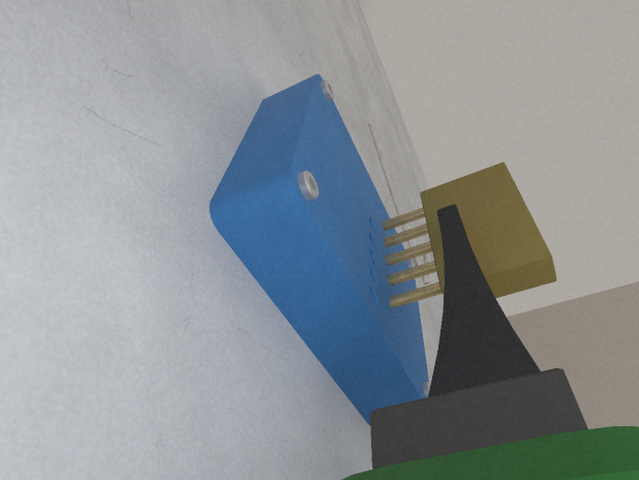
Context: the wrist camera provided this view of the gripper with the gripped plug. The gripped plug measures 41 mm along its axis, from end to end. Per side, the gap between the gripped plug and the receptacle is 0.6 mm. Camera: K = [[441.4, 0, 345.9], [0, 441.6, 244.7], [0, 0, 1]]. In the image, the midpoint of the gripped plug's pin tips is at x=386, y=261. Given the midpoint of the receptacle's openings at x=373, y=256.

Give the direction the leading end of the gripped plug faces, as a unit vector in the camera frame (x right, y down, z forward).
[-0.91, 0.31, 0.28]
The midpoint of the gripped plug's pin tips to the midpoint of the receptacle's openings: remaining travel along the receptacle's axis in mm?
3 mm
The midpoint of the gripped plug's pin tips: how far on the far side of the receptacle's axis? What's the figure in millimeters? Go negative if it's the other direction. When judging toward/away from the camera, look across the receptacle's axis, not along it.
4
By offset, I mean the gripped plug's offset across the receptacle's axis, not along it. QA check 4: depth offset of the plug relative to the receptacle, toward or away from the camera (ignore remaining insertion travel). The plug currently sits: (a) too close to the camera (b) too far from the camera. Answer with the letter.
b
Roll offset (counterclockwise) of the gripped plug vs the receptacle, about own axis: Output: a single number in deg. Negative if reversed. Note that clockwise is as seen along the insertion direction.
4
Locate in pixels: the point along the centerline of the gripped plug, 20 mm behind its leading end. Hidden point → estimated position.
x=453, y=239
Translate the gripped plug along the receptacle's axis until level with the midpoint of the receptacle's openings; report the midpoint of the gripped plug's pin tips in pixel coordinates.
x=378, y=263
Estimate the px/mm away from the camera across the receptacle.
0.8
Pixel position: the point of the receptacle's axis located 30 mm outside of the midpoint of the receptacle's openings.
x=476, y=222
